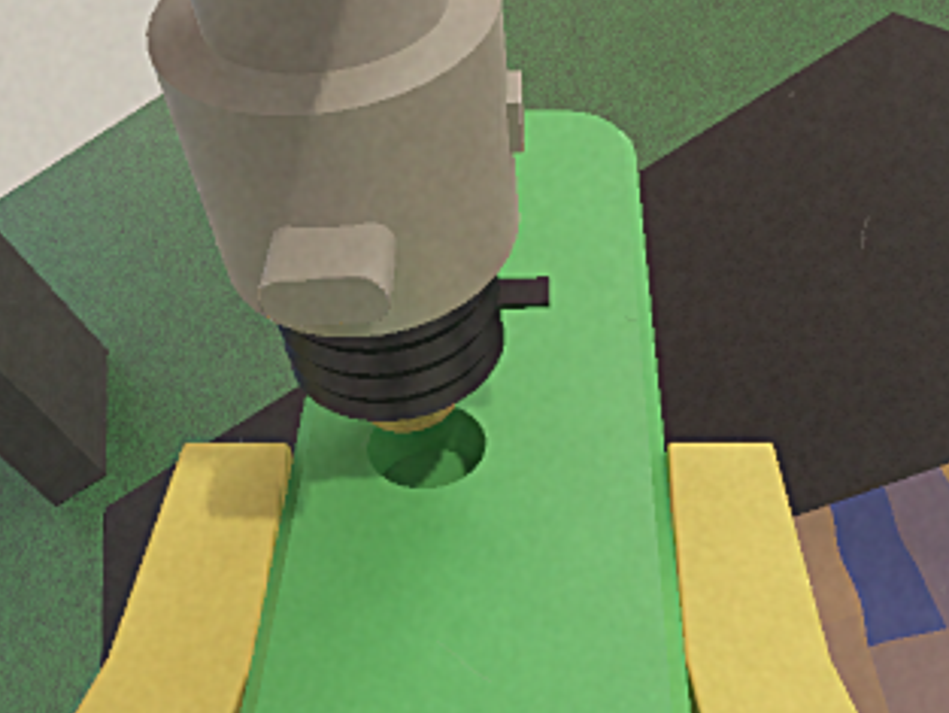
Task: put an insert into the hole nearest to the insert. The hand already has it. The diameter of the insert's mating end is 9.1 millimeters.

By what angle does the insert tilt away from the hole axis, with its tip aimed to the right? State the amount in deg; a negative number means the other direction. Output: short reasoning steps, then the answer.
Tip at (409, 394)
30 mm back along its center line: (338, 70)
If it were straight, that would be at (364, 59)
The difference has a component of 26.4 px to the left
At about 15.56 px/mm, that's 26.4 / 15.56 = 1.7 mm
Its rear end leans asin(1.7 / 30) = 3° that way, so its tip points to the right
Answer: 3
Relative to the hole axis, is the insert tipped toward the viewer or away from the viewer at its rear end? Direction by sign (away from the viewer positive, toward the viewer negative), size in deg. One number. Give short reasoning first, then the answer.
Tip at (409, 394)
30 mm back along its center line: (338, 70)
If it were straight, that would be at (364, 59)
The difference has a component of 7.7 px toward the viewer
At about 7.6 px/mm, that's 7.7 / 7.6 = 1.0 mm
Its rear end leans asin(1.0 / 30) = 2° that way, so its tip points away from the viewer
Answer: -2
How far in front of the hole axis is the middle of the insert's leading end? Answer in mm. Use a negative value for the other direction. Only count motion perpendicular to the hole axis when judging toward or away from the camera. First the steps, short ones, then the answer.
Tip at (409, 394), hole at (426, 444)
Gap along the axis ≈ 3.3 mm
Pushed straight in, it lands at (412, 421)
Its miss has a component of 24.2 px away from the viewer
Scale that way ≈ 8.1 px/mm
Offset = 24.2 / 8.1 = 3.0 mm
Answer: -3.0
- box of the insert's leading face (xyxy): [359, 359, 458, 432]
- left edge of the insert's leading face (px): (359, 402)
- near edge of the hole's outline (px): (432, 488)
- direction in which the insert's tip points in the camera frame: [0.05, 0.61, 0.79]
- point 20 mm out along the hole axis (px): (403, 254)
